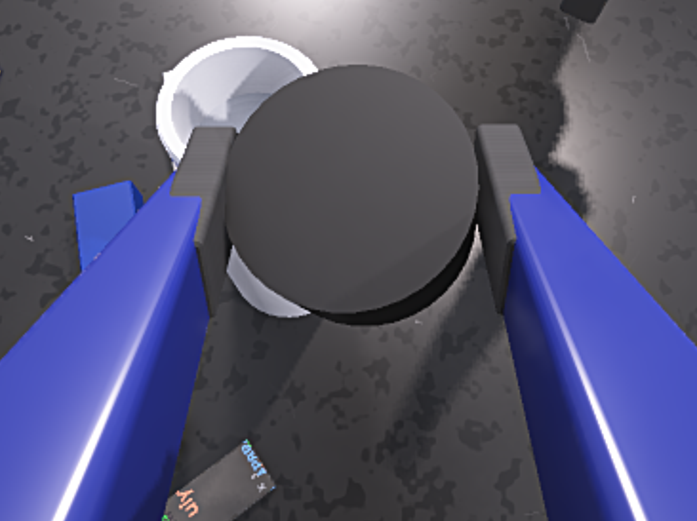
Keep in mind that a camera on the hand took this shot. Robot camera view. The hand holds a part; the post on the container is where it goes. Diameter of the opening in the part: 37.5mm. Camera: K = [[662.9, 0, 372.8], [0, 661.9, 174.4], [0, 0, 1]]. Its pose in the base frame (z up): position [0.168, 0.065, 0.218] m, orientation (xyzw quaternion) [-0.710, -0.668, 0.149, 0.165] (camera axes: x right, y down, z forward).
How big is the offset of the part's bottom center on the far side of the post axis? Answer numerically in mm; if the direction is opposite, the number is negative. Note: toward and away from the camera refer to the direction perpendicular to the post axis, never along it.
-31.6
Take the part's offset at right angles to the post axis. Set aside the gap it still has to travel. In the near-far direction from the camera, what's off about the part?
It's too near the camera.
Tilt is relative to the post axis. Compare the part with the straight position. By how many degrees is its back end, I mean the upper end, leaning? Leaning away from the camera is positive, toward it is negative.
-5°
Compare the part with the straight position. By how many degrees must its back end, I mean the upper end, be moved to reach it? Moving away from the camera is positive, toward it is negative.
+5°
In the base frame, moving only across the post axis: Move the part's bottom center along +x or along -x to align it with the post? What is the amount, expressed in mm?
-x, 28.2 mm
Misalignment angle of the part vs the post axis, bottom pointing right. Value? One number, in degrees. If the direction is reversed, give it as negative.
10
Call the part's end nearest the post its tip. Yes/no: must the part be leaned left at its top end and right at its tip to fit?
no
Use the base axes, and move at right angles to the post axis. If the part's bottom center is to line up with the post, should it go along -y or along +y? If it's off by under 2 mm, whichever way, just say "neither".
-y
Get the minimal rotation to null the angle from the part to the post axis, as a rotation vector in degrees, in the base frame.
[-9, -7, 0]
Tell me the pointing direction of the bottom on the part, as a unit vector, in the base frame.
[-0.12, 0.15, -0.98]
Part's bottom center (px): [366, 215]
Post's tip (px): [241, 103]
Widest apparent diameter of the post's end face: 166 px
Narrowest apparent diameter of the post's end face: 138 px
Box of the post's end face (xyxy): [158, 37, 323, 177]
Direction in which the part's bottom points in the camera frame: [0.13, 0.31, 0.94]
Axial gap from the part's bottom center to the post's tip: 3.9 mm
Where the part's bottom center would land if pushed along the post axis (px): [366, 223]
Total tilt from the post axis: 11°
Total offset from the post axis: 37.2 mm
